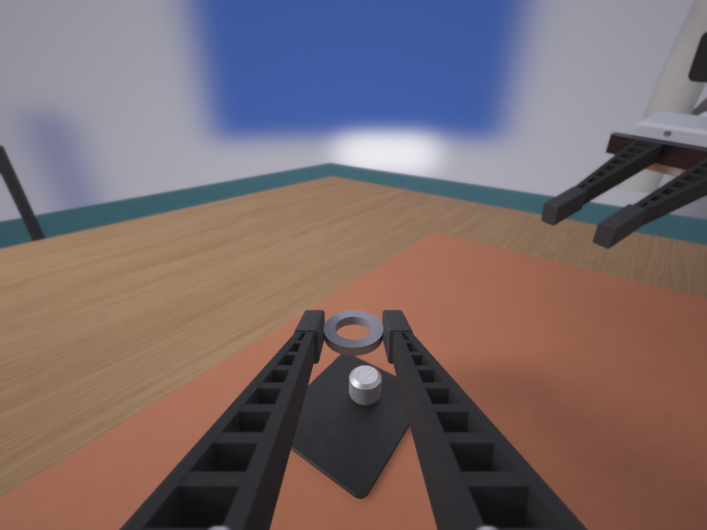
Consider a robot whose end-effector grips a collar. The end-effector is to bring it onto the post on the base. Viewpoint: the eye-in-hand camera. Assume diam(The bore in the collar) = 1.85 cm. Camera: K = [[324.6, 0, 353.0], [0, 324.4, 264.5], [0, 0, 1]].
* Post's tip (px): (365, 374)
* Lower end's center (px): (353, 335)
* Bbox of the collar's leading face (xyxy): [324, 318, 382, 356]
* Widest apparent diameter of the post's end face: 25 px
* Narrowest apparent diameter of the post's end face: 18 px
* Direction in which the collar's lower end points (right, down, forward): [0.00, 0.89, 0.45]
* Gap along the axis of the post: 29.7 mm
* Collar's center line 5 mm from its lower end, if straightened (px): (353, 327)
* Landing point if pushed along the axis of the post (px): (353, 378)

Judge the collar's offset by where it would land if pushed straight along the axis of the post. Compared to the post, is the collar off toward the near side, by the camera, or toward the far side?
Toward the near side, 3.3 mm.

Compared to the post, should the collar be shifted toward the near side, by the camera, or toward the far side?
Toward the far side, 3.3 mm.

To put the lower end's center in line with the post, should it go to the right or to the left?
Right

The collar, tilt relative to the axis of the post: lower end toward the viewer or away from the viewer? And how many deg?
0 degrees
